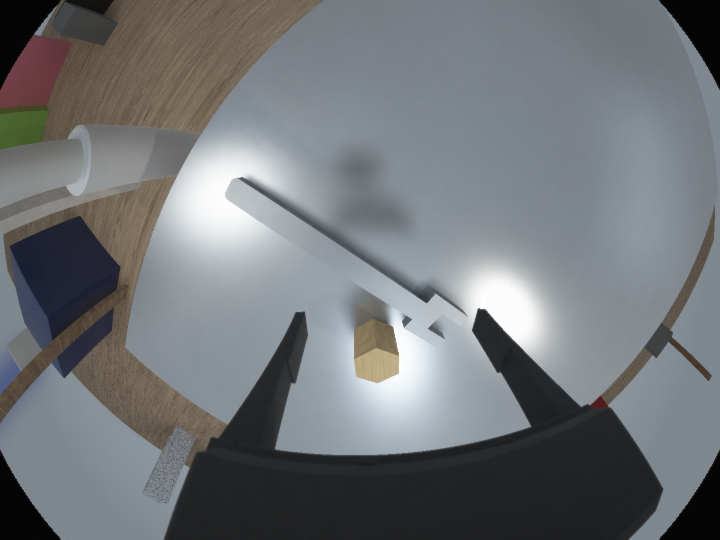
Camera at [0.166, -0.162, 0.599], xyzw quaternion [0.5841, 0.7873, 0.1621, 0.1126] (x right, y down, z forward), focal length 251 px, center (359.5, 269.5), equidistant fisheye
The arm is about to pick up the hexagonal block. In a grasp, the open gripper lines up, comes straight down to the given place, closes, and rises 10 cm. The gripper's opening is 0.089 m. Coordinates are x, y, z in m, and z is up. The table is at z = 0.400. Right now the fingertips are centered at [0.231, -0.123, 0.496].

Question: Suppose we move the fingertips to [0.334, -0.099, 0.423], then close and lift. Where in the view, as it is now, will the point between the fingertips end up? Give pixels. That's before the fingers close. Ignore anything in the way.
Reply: [369, 368]

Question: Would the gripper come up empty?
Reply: Yes

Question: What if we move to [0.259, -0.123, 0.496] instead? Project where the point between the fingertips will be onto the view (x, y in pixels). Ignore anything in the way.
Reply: [376, 362]

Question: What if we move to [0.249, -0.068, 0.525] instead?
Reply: [481, 399]

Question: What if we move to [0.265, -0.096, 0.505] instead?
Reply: [417, 388]

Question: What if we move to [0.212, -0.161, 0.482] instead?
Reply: [333, 259]

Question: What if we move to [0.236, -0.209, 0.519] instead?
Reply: [207, 311]

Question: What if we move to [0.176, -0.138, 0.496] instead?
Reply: [406, 210]

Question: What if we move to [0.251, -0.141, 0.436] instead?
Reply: [351, 293]
